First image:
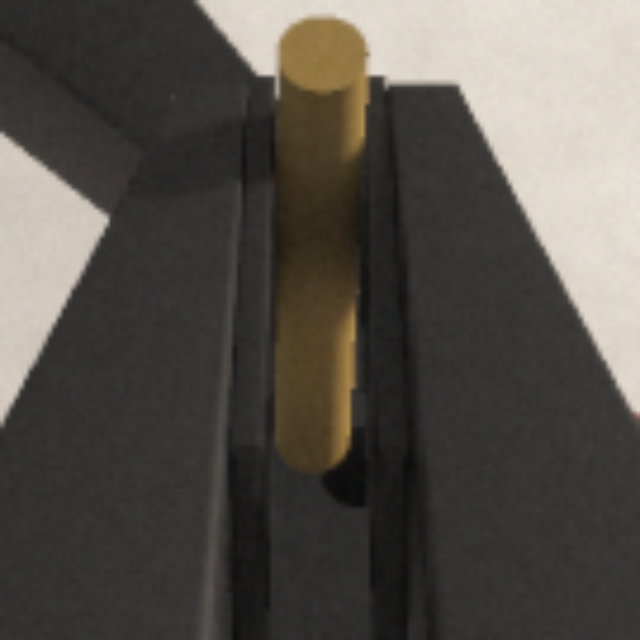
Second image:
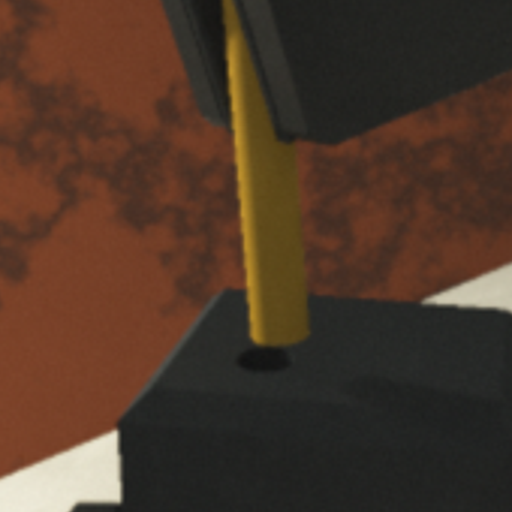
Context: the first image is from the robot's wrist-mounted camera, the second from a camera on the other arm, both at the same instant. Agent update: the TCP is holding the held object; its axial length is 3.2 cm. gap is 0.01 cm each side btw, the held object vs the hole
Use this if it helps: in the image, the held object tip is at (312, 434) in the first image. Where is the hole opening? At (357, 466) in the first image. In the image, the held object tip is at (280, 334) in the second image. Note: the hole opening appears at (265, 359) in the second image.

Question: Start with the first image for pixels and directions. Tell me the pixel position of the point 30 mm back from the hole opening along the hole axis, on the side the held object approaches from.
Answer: (315, 137)

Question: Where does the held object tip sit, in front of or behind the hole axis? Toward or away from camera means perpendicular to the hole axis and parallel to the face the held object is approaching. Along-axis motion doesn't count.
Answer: Behind

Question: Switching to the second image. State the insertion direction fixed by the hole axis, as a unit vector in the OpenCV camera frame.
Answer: [-0.01, 0.96, 0.28]

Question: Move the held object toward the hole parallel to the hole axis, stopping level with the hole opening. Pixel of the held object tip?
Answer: (281, 371)

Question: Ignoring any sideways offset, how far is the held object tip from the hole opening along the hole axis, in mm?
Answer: 2.8 mm

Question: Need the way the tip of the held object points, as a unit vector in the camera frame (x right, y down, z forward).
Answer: [0.06, 0.97, 0.22]

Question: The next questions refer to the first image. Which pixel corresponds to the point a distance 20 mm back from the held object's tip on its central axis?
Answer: (318, 217)

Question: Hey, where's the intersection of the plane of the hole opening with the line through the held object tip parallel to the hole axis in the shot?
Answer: (316, 460)

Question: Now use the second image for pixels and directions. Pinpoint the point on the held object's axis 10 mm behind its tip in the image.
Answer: (269, 197)

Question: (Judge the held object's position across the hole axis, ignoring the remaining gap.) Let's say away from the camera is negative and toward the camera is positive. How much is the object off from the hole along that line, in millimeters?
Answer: +2.1 mm

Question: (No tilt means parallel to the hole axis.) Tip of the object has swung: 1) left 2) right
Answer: 2

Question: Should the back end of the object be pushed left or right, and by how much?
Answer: Right, 3.9°

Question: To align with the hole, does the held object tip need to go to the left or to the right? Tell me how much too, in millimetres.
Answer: 1.1 mm left

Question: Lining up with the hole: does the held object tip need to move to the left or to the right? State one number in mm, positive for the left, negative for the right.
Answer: 1.1
